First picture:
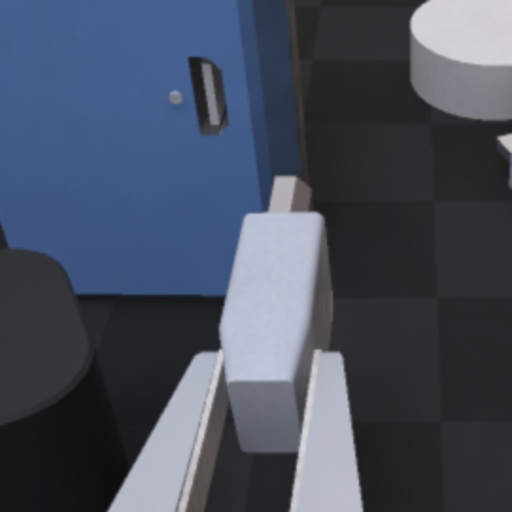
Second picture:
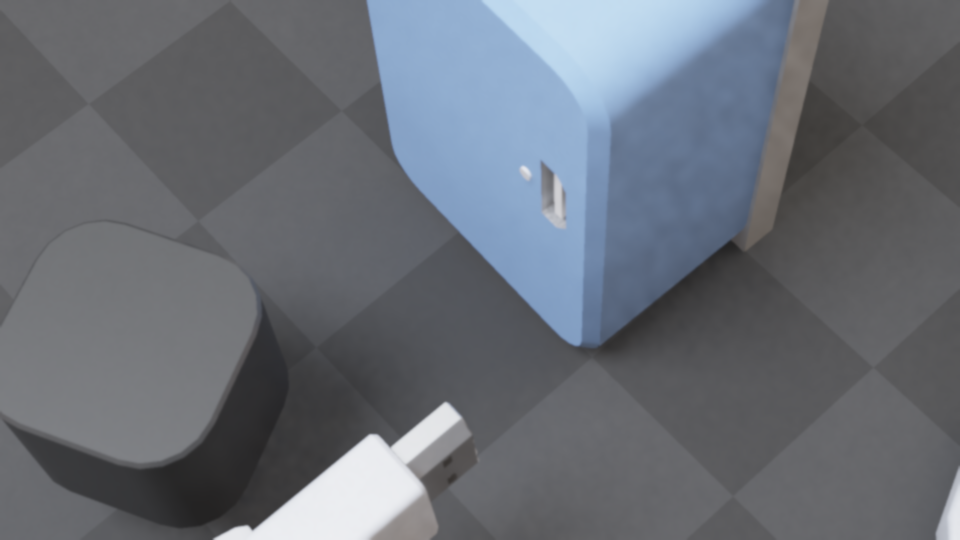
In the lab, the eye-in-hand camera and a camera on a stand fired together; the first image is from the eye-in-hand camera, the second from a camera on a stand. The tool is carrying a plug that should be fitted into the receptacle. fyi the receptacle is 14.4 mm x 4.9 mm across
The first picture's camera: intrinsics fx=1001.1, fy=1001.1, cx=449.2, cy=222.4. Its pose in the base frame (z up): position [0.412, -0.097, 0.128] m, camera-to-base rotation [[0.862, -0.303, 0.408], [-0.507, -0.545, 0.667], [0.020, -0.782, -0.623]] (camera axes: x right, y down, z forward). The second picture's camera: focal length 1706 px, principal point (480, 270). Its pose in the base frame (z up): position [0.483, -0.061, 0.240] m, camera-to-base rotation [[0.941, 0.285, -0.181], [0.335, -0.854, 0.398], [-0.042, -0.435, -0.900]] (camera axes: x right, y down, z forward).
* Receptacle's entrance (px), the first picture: (209, 97)
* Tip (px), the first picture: (298, 216)
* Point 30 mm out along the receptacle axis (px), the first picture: (168, 215)
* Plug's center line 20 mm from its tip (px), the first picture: (281, 324)
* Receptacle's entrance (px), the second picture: (553, 199)
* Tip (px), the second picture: (464, 434)
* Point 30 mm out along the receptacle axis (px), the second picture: (373, 339)
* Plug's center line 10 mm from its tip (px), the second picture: (401, 487)
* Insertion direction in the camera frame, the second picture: [0.76, -0.59, 0.25]
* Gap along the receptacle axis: 29.5 mm
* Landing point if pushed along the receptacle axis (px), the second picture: (643, 290)
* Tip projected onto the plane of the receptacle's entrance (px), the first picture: (319, 100)
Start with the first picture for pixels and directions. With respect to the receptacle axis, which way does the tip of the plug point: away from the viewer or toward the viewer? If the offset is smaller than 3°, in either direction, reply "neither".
neither
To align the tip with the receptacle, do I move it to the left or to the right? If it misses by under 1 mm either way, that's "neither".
Left
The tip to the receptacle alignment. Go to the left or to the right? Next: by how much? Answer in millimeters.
Left, 16.4 mm
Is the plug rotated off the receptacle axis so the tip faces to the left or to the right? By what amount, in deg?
Left, 1.0°
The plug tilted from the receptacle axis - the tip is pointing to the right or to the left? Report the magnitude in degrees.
Left, 1.0°
